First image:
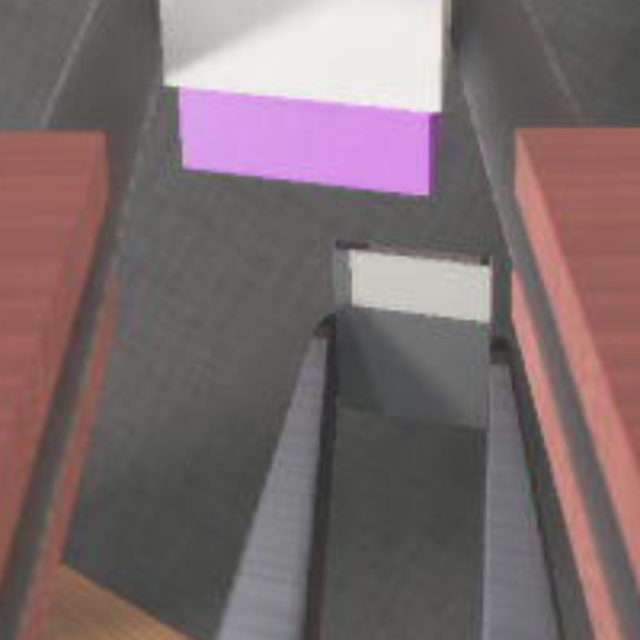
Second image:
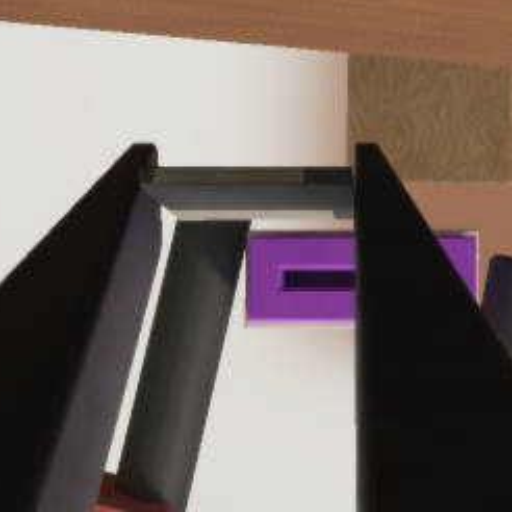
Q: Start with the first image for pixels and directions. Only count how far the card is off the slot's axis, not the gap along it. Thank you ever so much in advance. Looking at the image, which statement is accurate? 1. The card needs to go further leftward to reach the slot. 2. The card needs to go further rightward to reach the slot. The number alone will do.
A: 1
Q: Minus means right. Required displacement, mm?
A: 14.4 mm
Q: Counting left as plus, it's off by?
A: -14.4 mm
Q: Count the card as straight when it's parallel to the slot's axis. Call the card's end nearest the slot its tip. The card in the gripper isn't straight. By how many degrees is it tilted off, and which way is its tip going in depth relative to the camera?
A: 4°, tip toward the camera
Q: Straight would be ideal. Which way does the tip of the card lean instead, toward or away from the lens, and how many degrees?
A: Toward the lens, 4°
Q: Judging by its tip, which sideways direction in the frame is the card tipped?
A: Left
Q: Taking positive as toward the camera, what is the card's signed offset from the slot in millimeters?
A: -6.3 mm
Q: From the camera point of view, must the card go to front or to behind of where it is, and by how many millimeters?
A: To front, 6.3 mm
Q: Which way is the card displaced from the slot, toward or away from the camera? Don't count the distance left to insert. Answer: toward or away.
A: away
